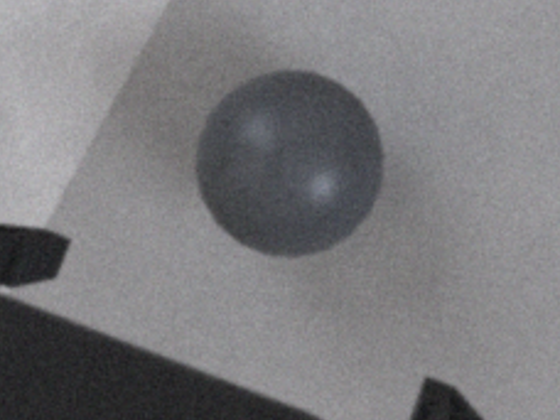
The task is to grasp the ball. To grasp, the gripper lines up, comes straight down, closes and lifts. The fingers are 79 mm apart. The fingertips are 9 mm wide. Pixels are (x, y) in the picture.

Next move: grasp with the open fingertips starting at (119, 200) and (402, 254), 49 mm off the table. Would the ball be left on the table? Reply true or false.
true
